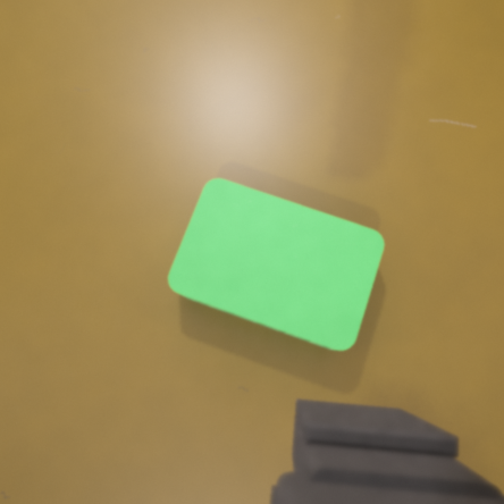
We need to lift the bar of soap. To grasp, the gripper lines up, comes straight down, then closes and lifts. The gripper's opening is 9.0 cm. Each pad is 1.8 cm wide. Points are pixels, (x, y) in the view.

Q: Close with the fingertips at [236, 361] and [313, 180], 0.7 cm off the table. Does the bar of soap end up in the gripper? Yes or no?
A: Yes
